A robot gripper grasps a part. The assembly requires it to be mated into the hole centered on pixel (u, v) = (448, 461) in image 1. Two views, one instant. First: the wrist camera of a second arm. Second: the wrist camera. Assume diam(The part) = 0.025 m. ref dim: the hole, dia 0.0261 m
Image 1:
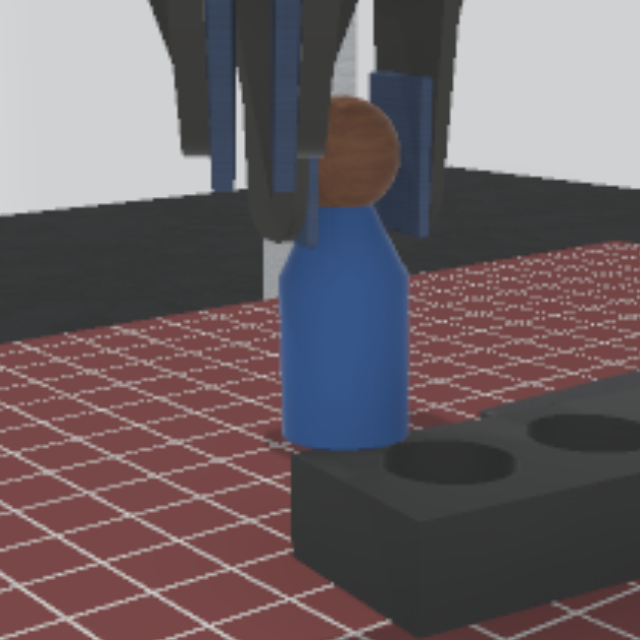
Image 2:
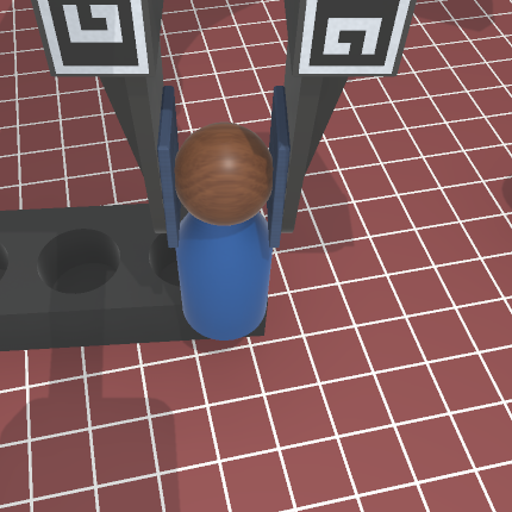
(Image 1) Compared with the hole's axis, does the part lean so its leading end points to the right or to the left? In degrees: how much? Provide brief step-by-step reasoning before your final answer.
Leading end at x=345, y=434
50 mm back along its center line: x=341, y=182
If it were straight, that would be at x=346, y=183
The difference has a component of 5.6 px to the left
At about 5.26 px/mm, that's 5.6 / 5.26 = 1.1 mm
Its rear end leans asin(1.1 / 50) = 1° that way, so its leading end points to the right
Answer: right, 1 deg
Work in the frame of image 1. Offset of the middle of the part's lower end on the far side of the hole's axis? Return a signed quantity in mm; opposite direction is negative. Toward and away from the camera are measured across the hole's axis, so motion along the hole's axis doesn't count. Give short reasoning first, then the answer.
Image 1: leading end at x=345, y=434, hole at x=448, y=461
Image 2: leading end at x=224, y=304, hole at x=189, y=254
Let g be the gap along the axis, d the offset away from image 1's camera, and s the offset to the right in image 1
s ≈ -19.7 mm
In image 1 it looks 4.6 mm out along the axis: 0.95 g + 0.32 d + 0.01 s = 4.6
In image 2 it looks -15.5 mm out along the axis: 0.63 g - 0.63 d + 0.46 s = -15.5
Solving: g = 1.2 mm, d = 11.4 mm
Answer: 11.4
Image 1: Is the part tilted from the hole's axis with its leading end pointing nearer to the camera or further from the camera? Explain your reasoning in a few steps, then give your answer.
If it were straight, the part would be seen about 72° from end-on
It's seen about 75° from end-on
Its rear end leans 75 - 72 = 3° further from the camera, so its leading end points nearer to the camera
Answer: nearer
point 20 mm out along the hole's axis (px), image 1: x=450, y=358
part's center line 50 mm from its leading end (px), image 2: x=223, y=191
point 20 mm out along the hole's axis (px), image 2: x=186, y=211
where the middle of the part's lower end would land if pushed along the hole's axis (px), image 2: x=224, y=306
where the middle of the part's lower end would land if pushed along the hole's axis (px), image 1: x=345, y=440
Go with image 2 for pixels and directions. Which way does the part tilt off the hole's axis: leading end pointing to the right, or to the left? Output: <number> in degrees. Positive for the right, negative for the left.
0
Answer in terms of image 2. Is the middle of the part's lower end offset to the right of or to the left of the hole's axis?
right
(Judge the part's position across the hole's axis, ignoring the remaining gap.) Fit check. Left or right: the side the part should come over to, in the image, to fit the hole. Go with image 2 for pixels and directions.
Left
